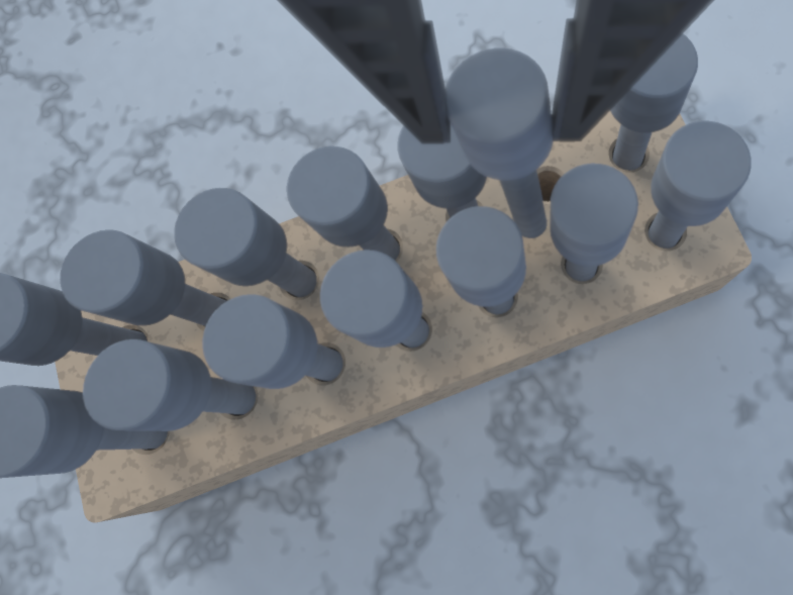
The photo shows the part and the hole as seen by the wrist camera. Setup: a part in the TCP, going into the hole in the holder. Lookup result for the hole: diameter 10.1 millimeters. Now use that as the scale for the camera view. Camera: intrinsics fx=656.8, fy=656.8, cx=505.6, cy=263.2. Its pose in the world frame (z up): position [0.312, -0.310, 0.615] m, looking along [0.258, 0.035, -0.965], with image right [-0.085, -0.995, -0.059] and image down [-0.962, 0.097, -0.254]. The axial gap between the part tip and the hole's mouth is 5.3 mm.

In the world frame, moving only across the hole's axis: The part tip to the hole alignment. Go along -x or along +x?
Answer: +x
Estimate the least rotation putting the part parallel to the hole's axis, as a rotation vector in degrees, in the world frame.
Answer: [4, 0, 0]
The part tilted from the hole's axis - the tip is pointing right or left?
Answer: Right
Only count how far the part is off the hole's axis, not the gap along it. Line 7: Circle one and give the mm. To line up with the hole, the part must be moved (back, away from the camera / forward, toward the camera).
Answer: Back, away from the camera, 14.2 mm
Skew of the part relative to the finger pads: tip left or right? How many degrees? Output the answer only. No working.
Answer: Right, 7.1°
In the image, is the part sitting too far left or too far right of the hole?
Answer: Left
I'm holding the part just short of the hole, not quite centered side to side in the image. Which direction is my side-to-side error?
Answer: Leftward.
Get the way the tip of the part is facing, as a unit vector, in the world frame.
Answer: [-0.01, -0.06, -1.00]
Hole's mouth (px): x=547, y=184
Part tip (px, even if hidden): x=531, y=224
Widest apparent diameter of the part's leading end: 25 px
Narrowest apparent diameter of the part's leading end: 23 px
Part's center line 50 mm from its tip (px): x=511, y=152
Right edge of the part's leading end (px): x=544, y=223
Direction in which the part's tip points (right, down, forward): [0.12, 0.25, 0.96]
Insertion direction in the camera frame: [0.06, 0.25, 0.97]
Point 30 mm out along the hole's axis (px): x=548, y=141
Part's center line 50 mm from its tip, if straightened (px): x=526, y=152
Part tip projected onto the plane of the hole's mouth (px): x=532, y=230
